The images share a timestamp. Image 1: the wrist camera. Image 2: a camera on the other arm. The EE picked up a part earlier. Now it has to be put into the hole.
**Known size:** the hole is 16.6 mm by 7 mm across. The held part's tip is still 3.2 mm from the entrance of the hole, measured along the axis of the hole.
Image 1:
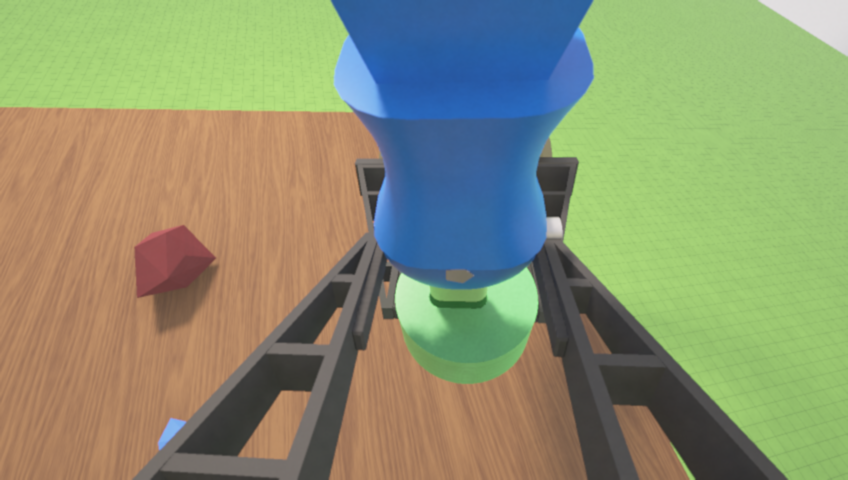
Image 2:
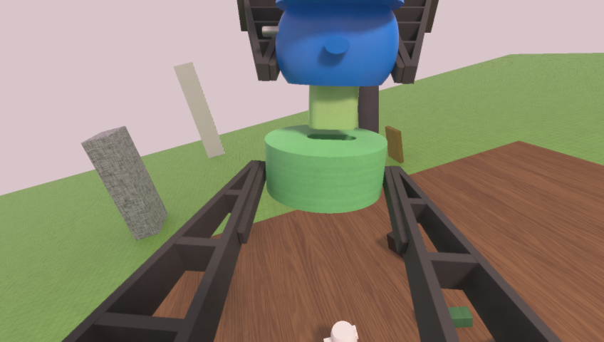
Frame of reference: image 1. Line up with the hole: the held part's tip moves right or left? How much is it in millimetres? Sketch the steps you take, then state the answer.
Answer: Tip at (458, 291), hole at (458, 297)
Gap along the axis ≈ 3.2 mm
Pushed straight in, it lands at (458, 297)
Its miss has a component of 0.0 px left
Scale that way ≈ 3.49 px/mm
Offset = 0.0 / 3.49 = 0.0 mm
Final answer: 0.0 mm

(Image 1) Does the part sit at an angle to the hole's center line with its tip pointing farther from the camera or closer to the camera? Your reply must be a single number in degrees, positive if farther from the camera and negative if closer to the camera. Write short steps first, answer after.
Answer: Tip at (458, 291)
50 mm back along its center line: (459, 157)
If it were straight, that would be at (459, 157)
The difference has a component of 0.0 px closer to the camera
At about 3.76 px/mm, that's 0.0 / 3.76 = 0.0 mm
Its back end leans asin(0.0 / 50) = 0° that way
Final answer: 0

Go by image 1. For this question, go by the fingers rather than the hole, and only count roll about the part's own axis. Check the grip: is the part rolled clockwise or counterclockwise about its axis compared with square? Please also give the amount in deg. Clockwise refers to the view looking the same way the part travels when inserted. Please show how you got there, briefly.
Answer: Across its tip, its midline runs from (431, 291) to (485, 292)
Square in the fingers, that would run from (431, 291) to (485, 292)
So it's rolled about 0°
Final answer: 0°
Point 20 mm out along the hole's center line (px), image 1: (458, 258)
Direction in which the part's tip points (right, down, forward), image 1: [0.06, 0.59, 0.80]
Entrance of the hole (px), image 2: (331, 136)
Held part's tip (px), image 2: (331, 127)
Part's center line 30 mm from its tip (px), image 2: (336, 28)
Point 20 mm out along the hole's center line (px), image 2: (334, 75)
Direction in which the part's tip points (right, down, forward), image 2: [-0.01, 0.93, 0.37]
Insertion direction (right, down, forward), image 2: [-0.01, 0.93, 0.37]
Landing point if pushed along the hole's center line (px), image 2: (331, 136)
